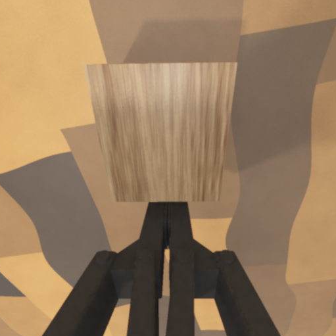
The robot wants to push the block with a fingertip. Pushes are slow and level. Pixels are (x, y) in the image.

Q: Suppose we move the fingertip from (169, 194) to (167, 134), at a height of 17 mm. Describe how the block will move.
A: It slides along with almost no turn.
